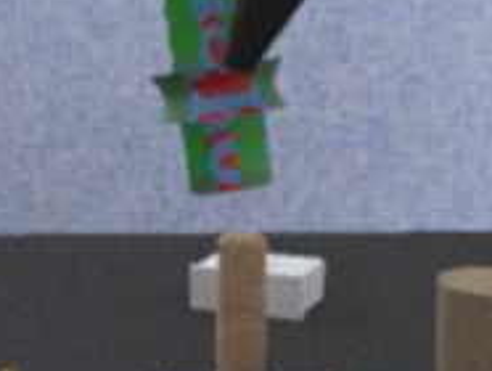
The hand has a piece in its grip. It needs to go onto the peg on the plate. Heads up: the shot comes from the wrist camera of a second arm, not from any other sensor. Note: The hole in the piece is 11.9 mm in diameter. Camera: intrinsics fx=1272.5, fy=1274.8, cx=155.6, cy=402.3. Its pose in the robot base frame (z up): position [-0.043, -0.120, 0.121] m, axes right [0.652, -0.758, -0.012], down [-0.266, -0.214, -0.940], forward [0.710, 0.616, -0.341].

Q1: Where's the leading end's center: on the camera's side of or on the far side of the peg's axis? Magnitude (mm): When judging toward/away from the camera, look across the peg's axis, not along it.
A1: Unclear from this view: somewhere between 5 mm to the camera's side and 7 mm to the far side. A closer look or another angle would help.
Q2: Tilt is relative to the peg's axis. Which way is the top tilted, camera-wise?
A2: Away from the camera.
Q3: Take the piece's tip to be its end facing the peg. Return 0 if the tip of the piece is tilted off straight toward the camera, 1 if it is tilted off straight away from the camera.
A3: 0
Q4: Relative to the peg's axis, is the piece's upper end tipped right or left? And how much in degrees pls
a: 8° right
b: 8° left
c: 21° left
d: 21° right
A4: b
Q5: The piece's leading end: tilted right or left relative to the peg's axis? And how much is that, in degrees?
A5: 8° right
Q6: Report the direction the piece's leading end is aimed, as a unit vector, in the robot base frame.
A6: [0.02, -0.17, -0.99]
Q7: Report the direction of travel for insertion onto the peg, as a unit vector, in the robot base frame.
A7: [0.00, 0.00, -1.00]
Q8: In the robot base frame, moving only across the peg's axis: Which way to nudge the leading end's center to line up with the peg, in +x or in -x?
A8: +x
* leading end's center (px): (232, 188)
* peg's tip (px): (242, 235)
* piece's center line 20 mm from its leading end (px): (219, 95)
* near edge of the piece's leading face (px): (231, 192)
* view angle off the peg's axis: 78°
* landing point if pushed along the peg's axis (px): (231, 235)
